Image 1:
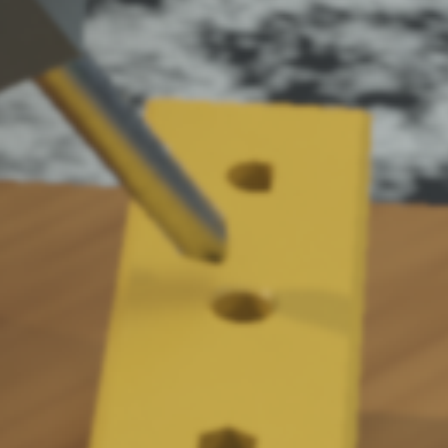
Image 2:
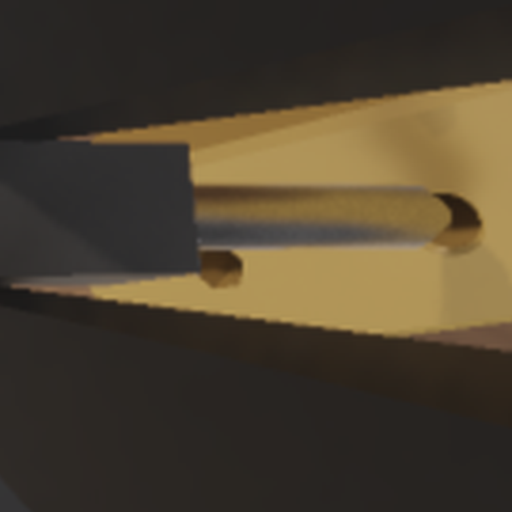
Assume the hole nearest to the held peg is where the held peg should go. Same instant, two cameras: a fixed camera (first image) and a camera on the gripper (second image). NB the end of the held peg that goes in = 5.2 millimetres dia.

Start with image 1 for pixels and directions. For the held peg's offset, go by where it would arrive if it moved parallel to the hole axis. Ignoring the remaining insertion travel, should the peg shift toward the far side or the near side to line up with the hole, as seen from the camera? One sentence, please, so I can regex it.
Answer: It should shift toward the near side.

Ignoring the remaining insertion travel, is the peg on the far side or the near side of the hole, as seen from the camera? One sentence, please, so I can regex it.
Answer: It is on the far side.

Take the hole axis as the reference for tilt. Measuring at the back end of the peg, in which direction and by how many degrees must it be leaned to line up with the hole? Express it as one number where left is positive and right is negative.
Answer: -31.5°

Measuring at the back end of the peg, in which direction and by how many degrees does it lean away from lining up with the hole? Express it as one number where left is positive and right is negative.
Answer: +31.5°

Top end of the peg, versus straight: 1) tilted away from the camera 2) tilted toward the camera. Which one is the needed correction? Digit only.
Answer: 1

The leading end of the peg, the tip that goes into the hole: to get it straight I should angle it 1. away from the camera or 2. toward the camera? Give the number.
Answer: 2

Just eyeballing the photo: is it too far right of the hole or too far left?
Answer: It's too far left.

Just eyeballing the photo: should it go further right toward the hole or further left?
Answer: It should go further right.
